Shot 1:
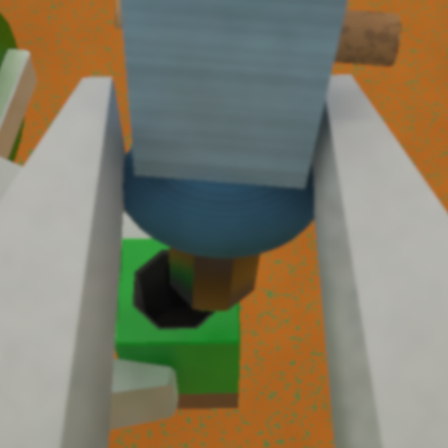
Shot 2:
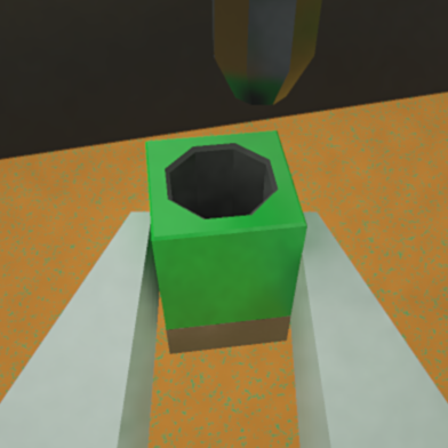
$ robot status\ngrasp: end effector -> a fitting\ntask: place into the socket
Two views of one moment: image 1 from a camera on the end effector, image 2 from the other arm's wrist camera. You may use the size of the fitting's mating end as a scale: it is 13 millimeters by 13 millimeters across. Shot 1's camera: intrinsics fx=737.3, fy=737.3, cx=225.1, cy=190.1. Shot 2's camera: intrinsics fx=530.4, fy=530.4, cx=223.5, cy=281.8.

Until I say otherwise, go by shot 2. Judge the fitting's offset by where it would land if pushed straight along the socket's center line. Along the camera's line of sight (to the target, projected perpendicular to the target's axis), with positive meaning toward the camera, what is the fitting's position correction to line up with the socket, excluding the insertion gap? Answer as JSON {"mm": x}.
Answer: {"mm": 7.0}
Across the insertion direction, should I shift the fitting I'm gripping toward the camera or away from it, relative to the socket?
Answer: I should shift it toward the camera.
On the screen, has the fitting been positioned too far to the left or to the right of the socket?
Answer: It has been positioned too far to the right.
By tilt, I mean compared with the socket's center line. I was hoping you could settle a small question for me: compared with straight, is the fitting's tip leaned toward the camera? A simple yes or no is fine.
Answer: Yes
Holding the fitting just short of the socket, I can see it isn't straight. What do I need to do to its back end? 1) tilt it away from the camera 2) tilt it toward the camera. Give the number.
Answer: 2
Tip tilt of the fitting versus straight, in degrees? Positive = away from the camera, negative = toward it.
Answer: -3°
